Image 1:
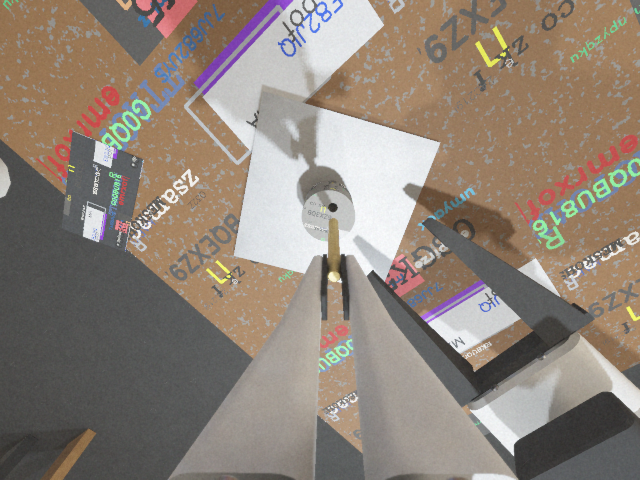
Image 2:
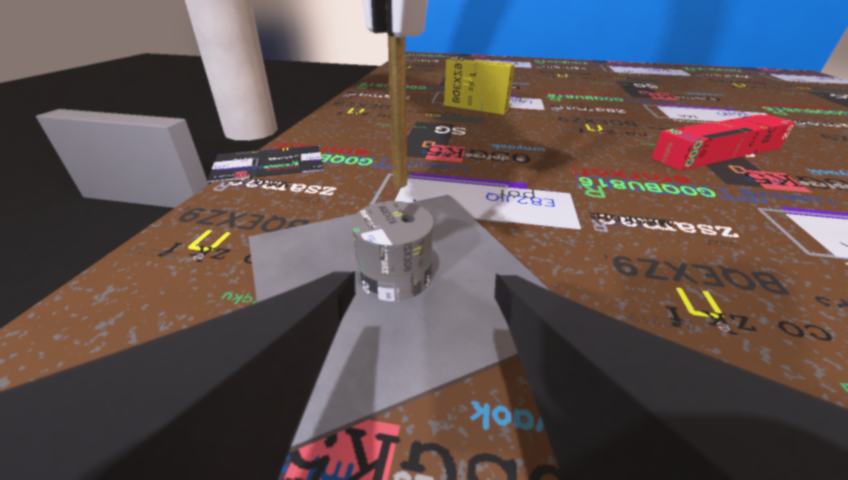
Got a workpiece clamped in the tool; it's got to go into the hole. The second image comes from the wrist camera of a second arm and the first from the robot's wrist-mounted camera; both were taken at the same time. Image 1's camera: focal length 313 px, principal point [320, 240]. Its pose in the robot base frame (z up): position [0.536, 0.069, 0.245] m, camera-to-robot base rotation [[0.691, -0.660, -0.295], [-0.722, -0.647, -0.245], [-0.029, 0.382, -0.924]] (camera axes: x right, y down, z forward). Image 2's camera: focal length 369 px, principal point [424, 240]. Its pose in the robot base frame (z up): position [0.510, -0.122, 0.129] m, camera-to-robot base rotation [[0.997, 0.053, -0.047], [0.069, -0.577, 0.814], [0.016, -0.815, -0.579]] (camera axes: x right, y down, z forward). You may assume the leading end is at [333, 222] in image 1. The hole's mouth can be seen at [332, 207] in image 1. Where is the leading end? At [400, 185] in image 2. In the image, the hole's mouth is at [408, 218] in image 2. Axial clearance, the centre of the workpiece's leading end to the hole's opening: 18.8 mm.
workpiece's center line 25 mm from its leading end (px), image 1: [333, 236]
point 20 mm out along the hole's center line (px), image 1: [333, 216]
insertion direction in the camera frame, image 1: [0.03, -0.38, 0.92]
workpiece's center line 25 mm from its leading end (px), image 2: [398, 128]
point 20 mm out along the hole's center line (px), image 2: [407, 180]
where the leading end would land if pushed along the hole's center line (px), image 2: [401, 221]
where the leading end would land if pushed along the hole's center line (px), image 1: [333, 213]

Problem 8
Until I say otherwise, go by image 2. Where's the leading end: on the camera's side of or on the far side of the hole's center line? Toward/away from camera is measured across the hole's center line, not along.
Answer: camera's side

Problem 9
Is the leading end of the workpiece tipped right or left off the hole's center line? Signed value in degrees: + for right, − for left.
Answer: 0
